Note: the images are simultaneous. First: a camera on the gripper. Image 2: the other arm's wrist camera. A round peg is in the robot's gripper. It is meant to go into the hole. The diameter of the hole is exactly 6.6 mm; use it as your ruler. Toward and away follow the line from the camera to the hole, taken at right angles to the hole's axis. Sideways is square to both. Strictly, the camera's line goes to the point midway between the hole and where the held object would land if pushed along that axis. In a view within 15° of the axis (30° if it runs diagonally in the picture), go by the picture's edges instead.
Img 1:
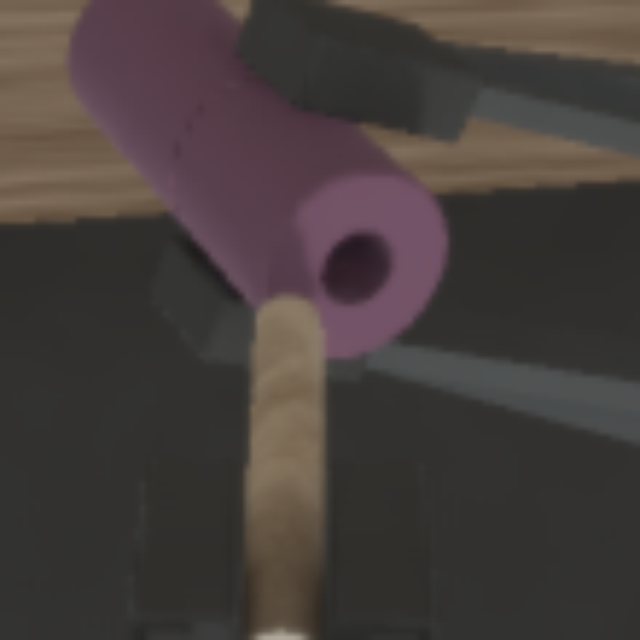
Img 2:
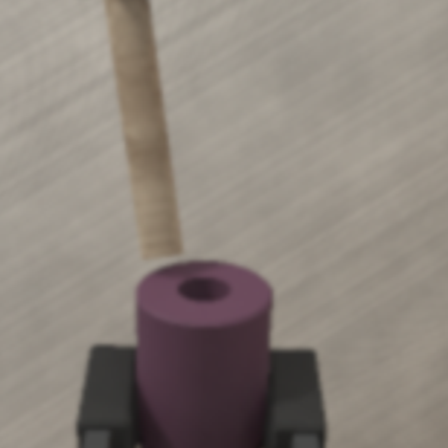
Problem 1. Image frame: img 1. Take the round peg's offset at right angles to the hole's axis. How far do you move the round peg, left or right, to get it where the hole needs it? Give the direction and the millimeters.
7.2 mm right
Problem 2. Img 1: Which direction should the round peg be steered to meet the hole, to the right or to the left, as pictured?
It should be steered to the right.
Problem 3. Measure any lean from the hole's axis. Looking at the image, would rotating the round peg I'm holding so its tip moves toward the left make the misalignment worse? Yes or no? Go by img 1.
No
